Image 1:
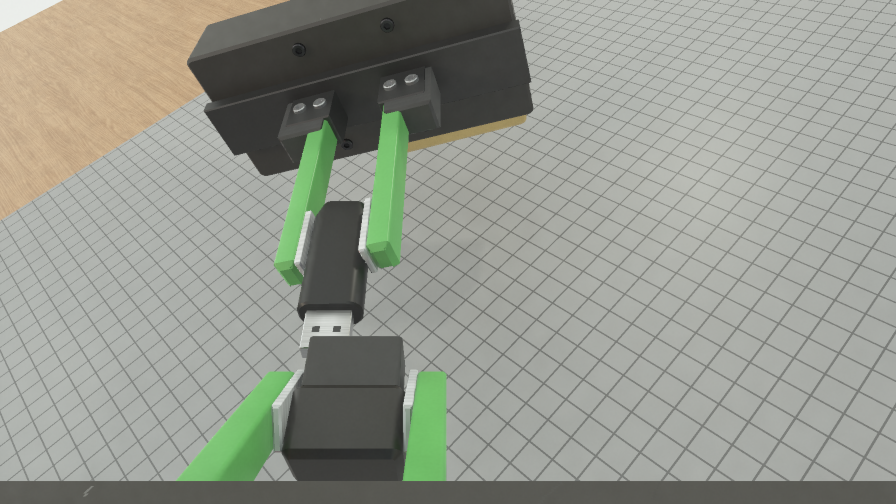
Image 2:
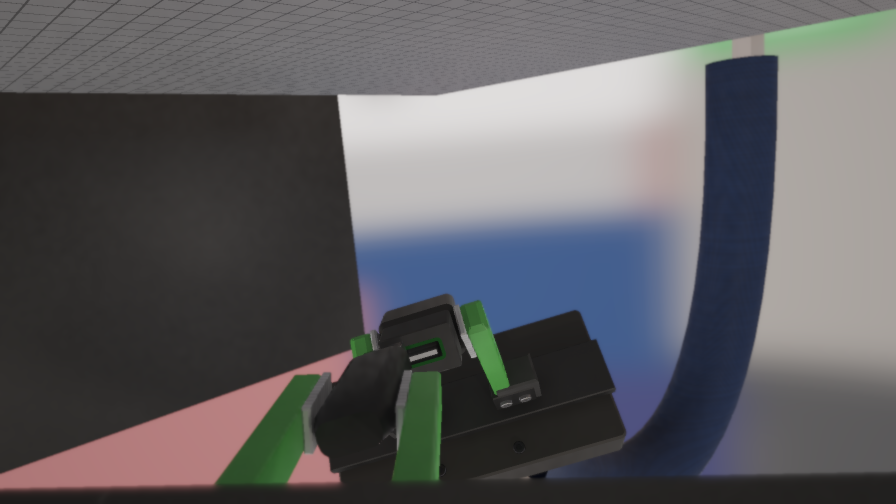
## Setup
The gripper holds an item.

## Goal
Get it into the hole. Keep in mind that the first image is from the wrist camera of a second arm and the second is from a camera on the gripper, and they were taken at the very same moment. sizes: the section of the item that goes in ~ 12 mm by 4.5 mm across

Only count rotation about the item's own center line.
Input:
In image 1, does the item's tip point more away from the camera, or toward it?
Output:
toward

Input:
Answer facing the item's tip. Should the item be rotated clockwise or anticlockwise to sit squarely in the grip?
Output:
anticlockwise

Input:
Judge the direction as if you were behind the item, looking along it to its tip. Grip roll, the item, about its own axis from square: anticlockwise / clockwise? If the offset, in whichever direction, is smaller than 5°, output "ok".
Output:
anticlockwise

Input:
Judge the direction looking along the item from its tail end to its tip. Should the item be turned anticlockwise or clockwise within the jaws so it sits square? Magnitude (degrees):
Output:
clockwise, 16.8°
